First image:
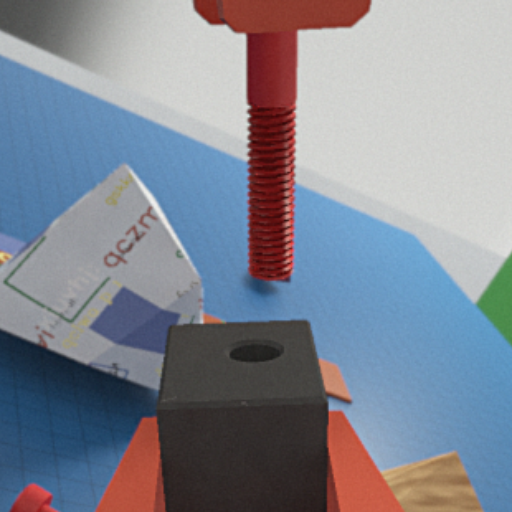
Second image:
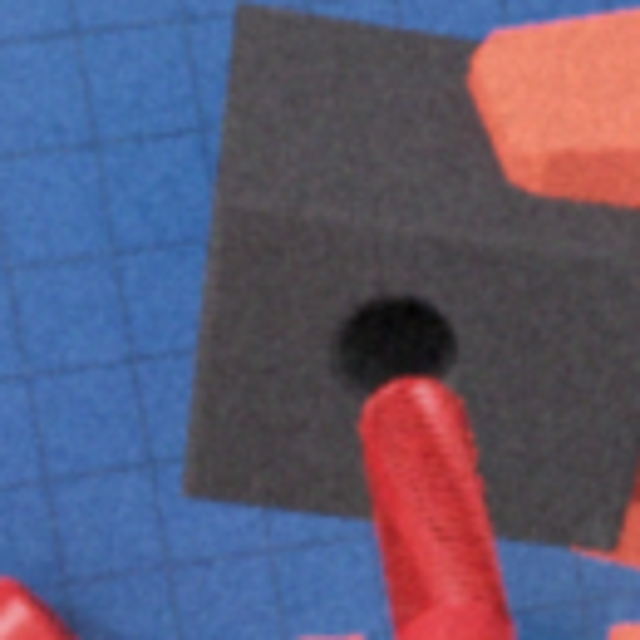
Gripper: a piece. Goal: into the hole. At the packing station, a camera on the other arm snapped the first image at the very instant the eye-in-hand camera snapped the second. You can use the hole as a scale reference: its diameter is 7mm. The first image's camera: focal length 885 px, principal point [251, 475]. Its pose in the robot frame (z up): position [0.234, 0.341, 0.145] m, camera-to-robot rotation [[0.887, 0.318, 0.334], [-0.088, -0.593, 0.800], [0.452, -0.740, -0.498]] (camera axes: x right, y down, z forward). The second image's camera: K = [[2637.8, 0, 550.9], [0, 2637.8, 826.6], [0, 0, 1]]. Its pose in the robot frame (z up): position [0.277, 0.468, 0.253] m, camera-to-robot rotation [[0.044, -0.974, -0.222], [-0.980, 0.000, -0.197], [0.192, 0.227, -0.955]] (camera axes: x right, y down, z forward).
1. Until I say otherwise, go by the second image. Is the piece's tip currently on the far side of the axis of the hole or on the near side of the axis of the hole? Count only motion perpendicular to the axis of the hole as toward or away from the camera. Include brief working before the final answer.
The second image: tip at [414, 422], hole at [397, 354]
The first image: tip at [270, 272], hole at [254, 350]
Let g be the gap along the axis, d the offset away from the second image's camera, and s the offset to the right in the second image
s ≈ 0.9 mm
In the second image it looks 3.7 mm out along the axis: 0.51 g + 0.86 d = 3.7
In the first image it looks 9.9 mm out along the axis: 0.92 g - 0.07 d - 0.38 s = 9.9
Solving: g = 11.0 mm, d = -2.2 mm
=> near side
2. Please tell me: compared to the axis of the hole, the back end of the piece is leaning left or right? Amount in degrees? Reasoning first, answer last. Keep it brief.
Tip at [414, 422]
10 mm back along its center line: [433, 525]
If it were straight, that would be at [415, 527]
The difference has a component of 18.1 px right
At about 19.29 px/mm, that's 18.1 / 19.29 = 0.9 mm
Its back end leans asin(0.9 / 10) = 5° that way, so its tip points left
=> 5° right
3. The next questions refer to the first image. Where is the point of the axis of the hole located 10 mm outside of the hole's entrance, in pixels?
[252, 278]
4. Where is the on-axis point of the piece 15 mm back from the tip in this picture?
[271, 152]
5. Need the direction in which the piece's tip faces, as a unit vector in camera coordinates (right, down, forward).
[0.01, 0.81, 0.59]
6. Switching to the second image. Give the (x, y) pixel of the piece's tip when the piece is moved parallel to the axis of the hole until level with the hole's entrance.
[412, 320]
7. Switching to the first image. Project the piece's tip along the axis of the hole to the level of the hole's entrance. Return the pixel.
[272, 351]
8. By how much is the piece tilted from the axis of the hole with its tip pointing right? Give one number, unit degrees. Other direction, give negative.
-1
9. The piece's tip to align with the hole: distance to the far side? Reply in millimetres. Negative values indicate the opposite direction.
0.4
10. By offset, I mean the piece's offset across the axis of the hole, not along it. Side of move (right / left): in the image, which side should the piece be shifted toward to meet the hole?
Left
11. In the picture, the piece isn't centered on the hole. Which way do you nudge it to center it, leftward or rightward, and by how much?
Leftward, 2.4 mm
